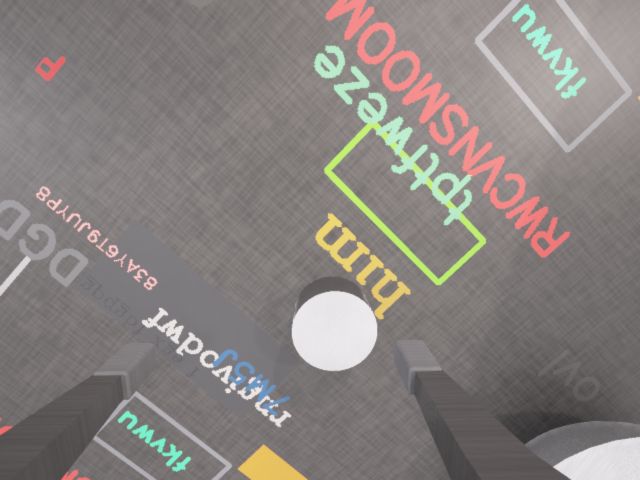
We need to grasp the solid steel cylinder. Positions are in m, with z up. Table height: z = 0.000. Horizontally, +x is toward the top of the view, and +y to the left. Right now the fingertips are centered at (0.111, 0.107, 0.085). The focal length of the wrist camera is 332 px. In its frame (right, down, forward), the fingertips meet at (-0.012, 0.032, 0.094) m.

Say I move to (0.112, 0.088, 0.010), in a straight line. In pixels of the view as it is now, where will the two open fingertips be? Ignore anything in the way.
(263, 273) and (395, 272)

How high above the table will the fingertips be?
0.010 m

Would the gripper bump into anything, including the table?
No

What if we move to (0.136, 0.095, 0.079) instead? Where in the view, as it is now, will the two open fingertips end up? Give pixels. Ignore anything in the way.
(201, 264) and (434, 263)

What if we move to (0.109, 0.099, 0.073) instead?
(199, 340) and (408, 338)

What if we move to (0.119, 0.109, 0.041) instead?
(199, 280) and (363, 279)

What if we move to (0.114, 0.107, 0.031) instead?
(212, 283) and (364, 281)

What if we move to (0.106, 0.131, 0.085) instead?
(71, 372) and (309, 368)

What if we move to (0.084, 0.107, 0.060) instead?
(196, 385) and (375, 382)

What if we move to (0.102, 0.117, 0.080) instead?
(136, 373) and (358, 370)
